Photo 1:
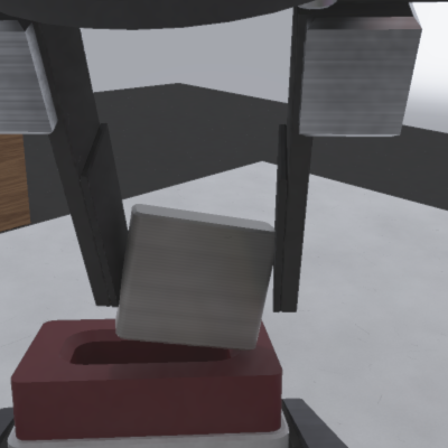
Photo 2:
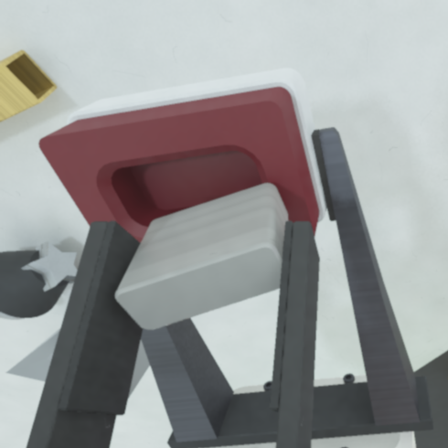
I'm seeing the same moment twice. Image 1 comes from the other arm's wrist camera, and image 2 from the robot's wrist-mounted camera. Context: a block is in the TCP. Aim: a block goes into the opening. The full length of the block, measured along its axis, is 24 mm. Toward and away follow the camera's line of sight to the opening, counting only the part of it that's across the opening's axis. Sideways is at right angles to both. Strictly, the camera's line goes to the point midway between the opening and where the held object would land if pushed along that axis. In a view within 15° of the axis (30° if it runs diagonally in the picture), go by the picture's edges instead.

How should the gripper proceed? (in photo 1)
Swing the block's rear end 10° to the left, pivoting on its leading end. Twist it 6° clockwise, as seen from its rear end. Shift the block 6.9 mm to the left and 5.2 mm further from the camera. Then push it straight in.
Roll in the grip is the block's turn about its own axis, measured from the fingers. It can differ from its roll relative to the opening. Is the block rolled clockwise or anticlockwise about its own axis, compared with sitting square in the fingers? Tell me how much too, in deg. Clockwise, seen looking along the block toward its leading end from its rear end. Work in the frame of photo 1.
15° anticlockwise
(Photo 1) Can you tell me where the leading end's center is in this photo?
(185, 336)
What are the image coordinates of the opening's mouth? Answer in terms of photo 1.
(151, 344)
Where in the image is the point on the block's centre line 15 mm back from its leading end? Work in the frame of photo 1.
(197, 264)
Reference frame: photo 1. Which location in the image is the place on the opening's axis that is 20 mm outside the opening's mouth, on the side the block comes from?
(148, 251)
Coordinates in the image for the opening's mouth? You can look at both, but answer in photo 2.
(186, 195)
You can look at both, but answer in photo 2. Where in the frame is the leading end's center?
(221, 219)
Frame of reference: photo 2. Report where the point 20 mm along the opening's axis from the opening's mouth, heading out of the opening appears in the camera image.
(146, 245)
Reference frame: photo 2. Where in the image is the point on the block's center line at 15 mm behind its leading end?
(212, 258)
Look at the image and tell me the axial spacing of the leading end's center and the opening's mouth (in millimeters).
3.7
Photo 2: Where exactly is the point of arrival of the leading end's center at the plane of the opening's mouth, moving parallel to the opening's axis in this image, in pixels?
(225, 211)
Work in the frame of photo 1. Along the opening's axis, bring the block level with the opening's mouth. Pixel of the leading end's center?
(185, 353)
